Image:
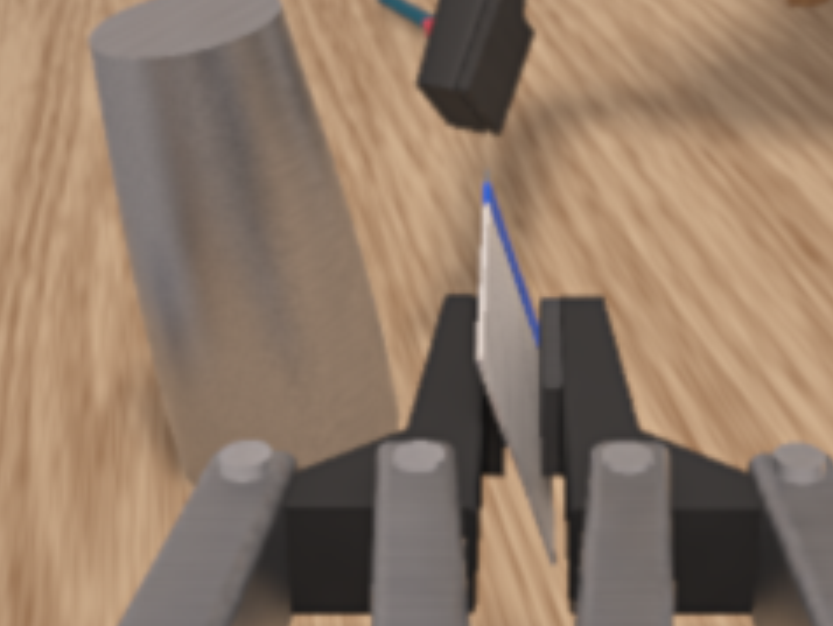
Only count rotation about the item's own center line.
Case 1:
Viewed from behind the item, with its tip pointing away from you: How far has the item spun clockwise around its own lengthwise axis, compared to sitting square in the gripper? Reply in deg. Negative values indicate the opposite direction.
-17
